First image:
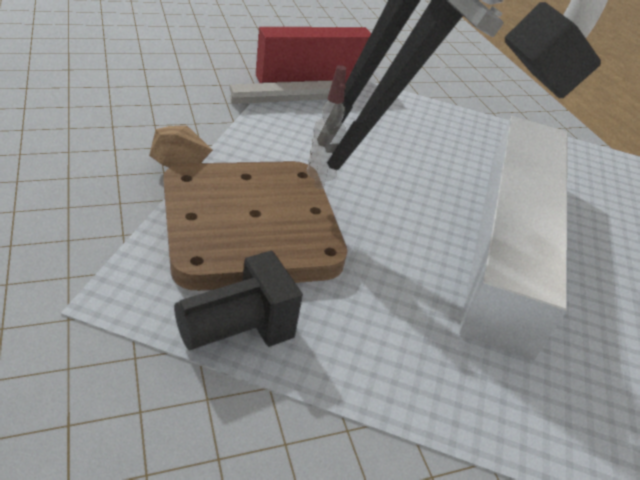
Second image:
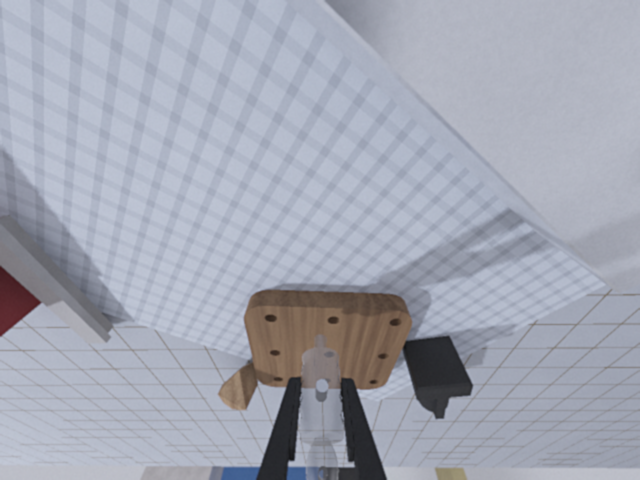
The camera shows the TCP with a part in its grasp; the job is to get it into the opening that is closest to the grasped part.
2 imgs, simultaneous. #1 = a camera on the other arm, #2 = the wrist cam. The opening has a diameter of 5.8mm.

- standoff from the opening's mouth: 10 mm
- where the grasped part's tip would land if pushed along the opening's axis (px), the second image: [320, 317]
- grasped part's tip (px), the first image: [319, 186]
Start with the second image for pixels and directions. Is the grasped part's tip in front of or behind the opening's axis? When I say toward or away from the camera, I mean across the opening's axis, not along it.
in front
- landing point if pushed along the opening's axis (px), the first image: [316, 202]
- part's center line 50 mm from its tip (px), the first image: [336, 94]
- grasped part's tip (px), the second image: [320, 337]
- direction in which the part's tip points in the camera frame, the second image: [-0.01, -0.58, 0.81]
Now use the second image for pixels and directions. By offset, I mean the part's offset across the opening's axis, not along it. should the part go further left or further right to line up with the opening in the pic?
further right
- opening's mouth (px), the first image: [315, 210]
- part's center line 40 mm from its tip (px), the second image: [322, 464]
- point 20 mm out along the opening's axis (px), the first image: [321, 177]
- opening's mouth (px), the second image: [333, 320]
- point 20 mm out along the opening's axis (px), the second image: [335, 363]
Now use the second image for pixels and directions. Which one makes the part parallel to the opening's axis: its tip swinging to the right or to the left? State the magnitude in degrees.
right, 1.1°
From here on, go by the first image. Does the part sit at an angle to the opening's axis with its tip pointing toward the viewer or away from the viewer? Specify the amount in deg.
away, 1.1°
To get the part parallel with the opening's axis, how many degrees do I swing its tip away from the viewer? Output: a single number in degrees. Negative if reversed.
-1.1
